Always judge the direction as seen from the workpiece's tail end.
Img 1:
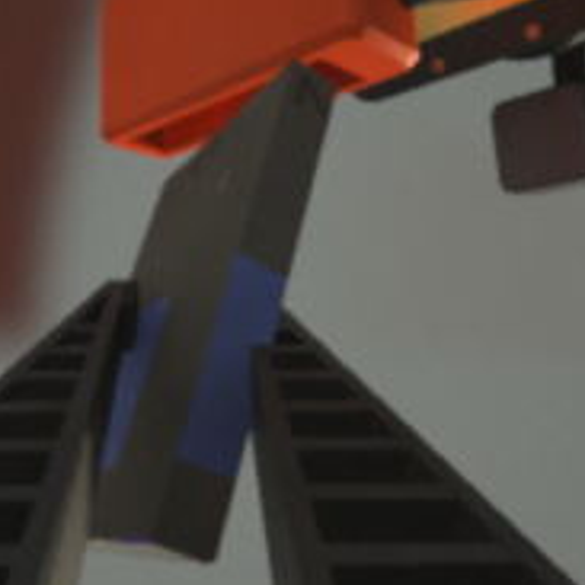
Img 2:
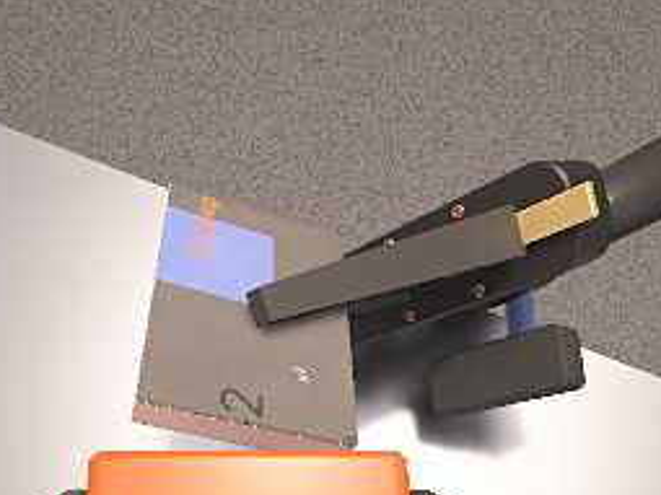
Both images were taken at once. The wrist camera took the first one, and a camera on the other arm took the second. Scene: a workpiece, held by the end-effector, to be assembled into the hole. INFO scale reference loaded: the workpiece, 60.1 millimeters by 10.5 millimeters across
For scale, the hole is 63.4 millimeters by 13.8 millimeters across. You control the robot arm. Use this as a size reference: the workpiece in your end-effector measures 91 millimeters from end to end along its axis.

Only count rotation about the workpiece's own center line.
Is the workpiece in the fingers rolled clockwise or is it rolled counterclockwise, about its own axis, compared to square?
clockwise

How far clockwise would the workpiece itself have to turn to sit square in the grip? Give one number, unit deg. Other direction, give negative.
-27
